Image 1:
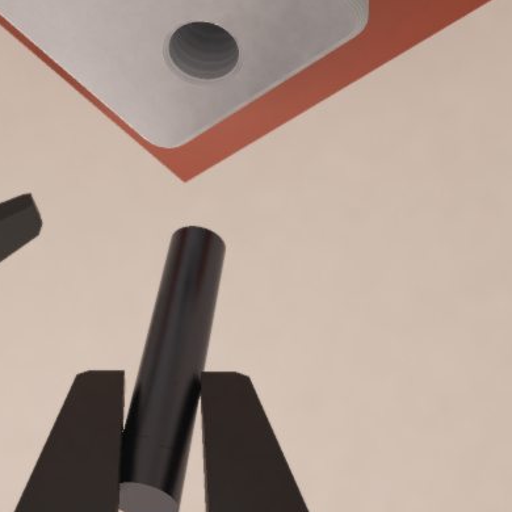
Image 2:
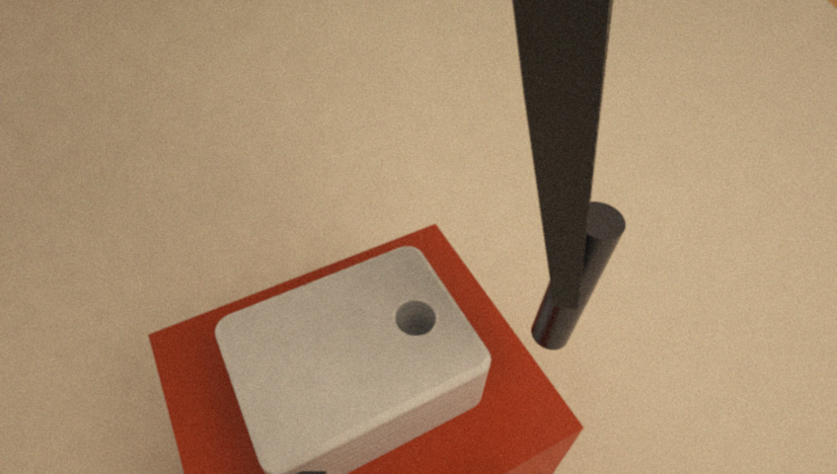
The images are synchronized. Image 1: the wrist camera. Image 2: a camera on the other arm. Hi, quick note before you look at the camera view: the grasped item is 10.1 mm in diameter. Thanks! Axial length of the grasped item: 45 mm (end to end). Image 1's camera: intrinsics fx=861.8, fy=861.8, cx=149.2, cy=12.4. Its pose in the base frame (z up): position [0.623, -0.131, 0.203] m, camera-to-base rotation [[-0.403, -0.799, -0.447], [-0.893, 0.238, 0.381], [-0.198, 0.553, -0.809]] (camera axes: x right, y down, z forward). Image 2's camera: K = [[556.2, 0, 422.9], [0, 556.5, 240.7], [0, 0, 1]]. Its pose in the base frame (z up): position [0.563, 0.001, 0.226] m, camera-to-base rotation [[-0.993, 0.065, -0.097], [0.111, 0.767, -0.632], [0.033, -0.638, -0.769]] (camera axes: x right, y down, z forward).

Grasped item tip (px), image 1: (198, 245)
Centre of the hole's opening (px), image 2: (415, 316)
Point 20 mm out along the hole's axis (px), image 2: (417, 274)
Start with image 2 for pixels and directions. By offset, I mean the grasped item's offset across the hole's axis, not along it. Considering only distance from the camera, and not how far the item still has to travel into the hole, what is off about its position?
It is too close to the camera
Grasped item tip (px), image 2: (550, 332)
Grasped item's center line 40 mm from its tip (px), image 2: (592, 237)
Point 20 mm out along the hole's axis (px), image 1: (182, 135)
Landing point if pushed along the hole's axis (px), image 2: (543, 348)
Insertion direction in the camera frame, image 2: [-0.03, 0.64, 0.77]
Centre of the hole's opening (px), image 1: (202, 54)
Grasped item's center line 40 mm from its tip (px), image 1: (151, 463)
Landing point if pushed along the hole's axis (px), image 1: (204, 210)
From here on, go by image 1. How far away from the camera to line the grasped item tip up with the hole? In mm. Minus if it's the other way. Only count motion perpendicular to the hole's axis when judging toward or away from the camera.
-36.1
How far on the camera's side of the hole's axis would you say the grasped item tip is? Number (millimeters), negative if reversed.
-36.1
